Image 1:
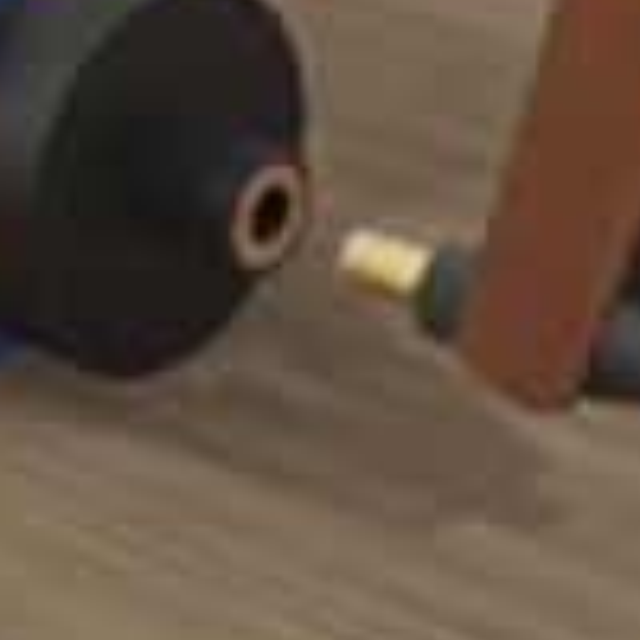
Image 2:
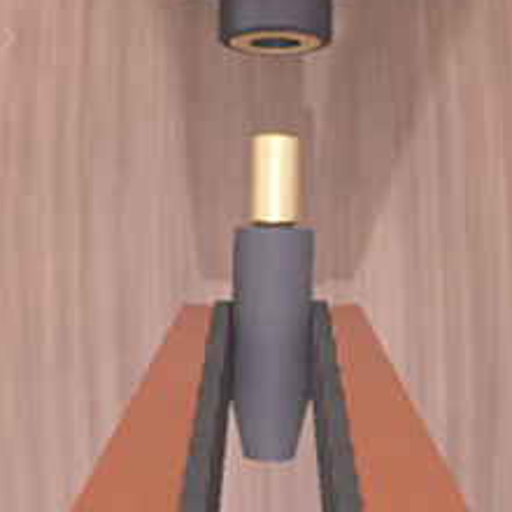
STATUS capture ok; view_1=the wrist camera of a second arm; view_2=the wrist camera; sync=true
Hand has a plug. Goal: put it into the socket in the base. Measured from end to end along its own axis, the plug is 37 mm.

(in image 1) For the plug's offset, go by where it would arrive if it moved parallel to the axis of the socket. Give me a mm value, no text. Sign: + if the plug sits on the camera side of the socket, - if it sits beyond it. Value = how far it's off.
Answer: -0.7
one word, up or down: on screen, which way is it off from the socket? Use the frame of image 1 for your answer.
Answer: down
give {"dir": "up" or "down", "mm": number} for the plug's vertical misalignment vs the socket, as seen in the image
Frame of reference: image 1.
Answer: {"dir": "down", "mm": 1.0}
